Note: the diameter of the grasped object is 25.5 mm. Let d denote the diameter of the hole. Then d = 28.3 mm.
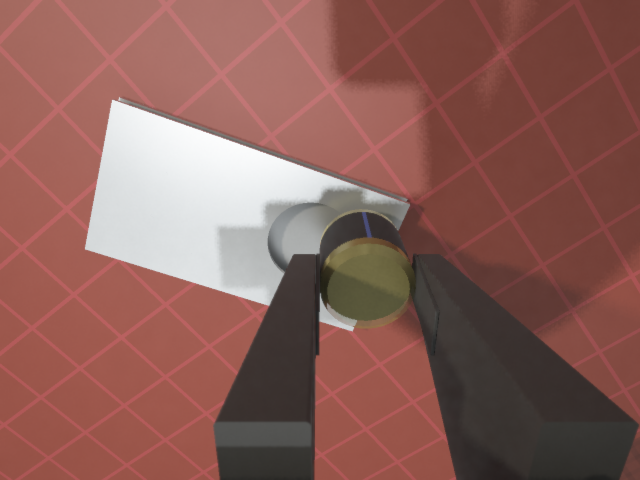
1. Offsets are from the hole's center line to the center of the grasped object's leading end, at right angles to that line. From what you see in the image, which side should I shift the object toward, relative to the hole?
The left
